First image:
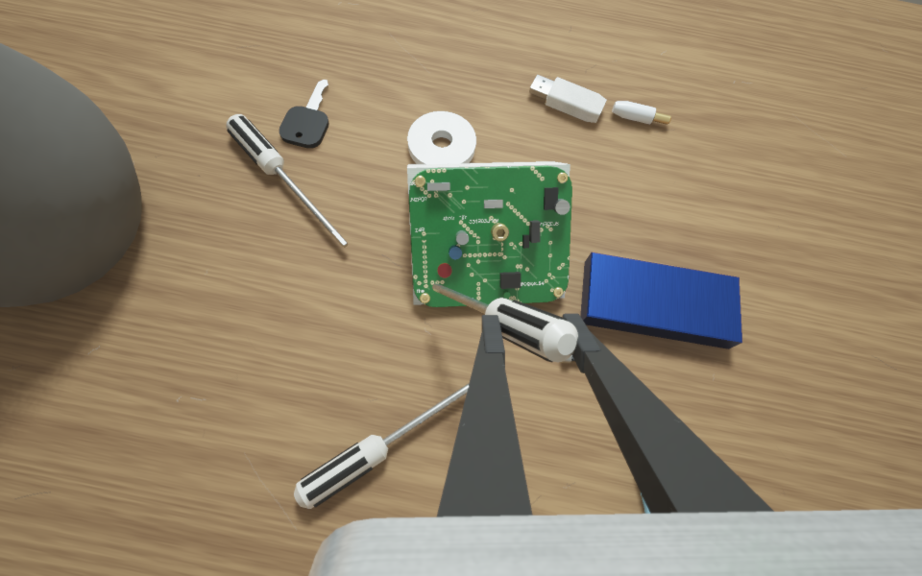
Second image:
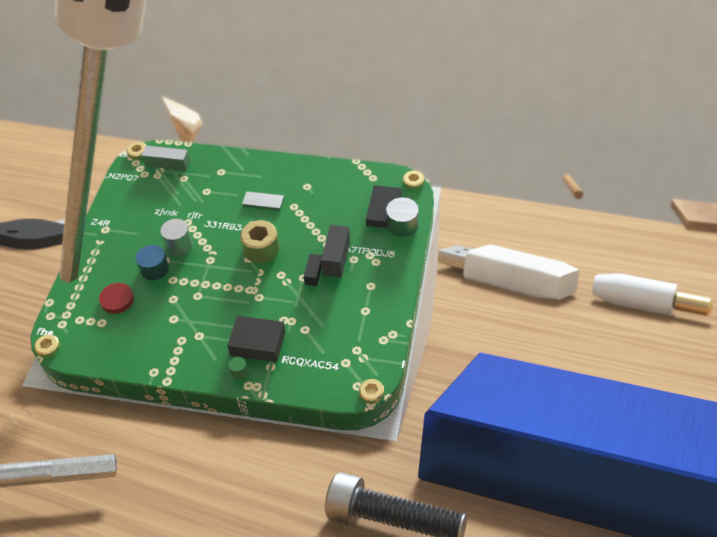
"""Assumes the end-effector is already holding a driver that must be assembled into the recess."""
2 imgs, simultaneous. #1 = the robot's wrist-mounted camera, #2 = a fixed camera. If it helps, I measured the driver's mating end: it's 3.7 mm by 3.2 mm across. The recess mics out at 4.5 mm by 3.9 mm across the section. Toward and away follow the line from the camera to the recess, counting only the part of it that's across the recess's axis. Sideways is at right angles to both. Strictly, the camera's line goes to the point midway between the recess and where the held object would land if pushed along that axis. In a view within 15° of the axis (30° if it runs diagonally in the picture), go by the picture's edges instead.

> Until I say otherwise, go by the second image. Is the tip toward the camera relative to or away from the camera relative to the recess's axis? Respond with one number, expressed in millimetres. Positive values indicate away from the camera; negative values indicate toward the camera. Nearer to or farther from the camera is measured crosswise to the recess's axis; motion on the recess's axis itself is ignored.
-2.8
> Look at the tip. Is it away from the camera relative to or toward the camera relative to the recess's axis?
toward
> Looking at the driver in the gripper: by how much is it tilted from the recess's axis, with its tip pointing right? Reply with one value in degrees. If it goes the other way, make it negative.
-19
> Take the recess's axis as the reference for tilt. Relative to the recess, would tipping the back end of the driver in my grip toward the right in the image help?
No
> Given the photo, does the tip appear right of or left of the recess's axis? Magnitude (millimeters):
left, 39.7 mm
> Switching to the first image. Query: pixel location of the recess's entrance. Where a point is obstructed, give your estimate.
(500, 233)
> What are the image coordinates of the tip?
(435, 286)
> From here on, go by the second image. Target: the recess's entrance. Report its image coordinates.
(258, 233)
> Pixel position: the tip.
(68, 276)
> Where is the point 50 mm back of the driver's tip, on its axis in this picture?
(90, 89)
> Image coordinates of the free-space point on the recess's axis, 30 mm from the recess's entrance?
(238, 132)
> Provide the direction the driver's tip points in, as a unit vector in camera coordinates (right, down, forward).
[-0.30, 0.60, 0.74]
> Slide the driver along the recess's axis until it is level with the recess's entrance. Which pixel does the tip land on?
(79, 299)
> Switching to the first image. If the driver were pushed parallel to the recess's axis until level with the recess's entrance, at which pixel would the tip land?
(434, 282)
